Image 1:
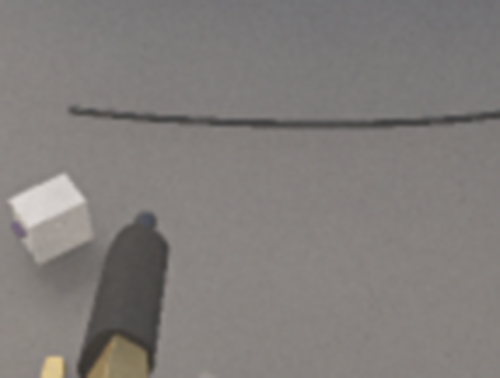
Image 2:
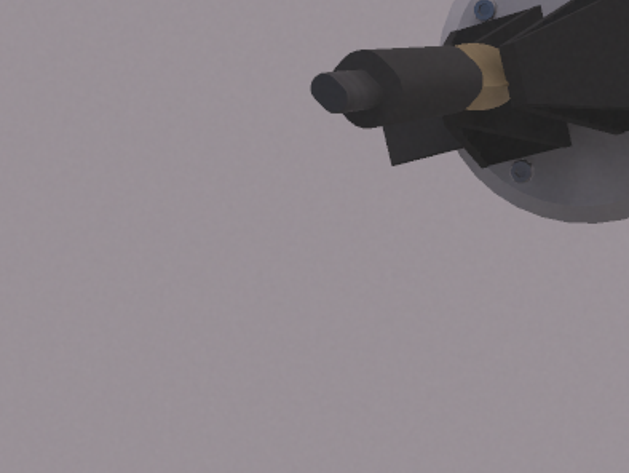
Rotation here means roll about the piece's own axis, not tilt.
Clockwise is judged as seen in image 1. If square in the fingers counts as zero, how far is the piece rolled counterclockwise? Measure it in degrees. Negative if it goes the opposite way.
-32
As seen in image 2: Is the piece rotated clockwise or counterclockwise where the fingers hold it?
Counterclockwise
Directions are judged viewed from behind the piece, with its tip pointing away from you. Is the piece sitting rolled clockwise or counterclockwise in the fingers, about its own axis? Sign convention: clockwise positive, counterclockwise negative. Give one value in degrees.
+32
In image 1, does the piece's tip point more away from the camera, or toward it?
Away
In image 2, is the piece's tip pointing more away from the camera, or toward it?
Toward
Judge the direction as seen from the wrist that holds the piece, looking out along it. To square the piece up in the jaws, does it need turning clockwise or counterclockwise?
Counterclockwise
